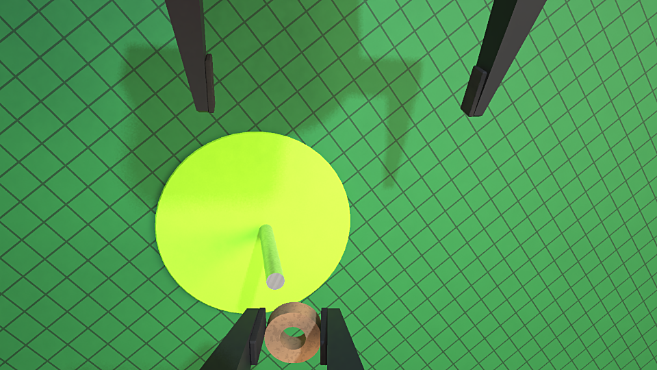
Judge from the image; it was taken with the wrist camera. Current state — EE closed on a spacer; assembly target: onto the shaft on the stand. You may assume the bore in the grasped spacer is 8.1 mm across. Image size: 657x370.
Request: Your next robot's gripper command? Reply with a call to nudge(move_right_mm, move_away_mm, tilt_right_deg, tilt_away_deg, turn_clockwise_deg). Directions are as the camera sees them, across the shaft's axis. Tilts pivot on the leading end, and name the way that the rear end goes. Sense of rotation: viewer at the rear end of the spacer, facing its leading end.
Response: nudge(-3.4, 2.0, 12, 3, 0)
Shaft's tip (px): (275, 281)
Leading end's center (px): (294, 325)
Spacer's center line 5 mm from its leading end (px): (293, 334)
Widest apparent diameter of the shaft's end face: 19 px
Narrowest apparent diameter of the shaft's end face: 16 px
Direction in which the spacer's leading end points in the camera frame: [0.00, -0.23, 0.97]
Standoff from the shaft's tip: 36.7 mm
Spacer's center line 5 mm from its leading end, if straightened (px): (296, 335)
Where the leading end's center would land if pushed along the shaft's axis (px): (282, 275)
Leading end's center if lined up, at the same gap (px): (285, 333)
